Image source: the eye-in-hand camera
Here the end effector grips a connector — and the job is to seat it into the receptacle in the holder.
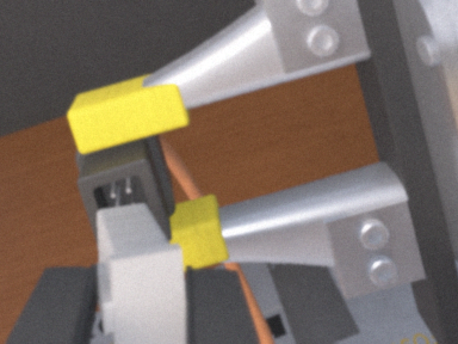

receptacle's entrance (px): [125, 211]
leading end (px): [124, 243]
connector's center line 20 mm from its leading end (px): [145, 299]
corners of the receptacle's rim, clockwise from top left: [91, 188], [139, 173], [158, 234], [111, 249]
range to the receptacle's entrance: 10.6 cm
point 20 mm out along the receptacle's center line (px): [122, 284]
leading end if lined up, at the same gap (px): [124, 243]
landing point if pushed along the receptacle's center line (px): [125, 211]

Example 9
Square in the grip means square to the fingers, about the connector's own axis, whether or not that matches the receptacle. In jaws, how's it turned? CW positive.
-5°

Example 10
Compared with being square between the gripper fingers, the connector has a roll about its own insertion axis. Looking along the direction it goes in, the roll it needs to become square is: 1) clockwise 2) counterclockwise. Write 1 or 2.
1

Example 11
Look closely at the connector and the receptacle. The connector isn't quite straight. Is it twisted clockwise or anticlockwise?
clockwise

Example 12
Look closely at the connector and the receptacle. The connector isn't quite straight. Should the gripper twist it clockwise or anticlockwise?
anticlockwise

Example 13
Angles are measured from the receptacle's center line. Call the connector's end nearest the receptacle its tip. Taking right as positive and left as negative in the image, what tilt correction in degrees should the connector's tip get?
9°

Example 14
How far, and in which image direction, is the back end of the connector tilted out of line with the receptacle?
9° to the right

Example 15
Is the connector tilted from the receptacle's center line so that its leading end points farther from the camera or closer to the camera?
farther

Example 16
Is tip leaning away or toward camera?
away
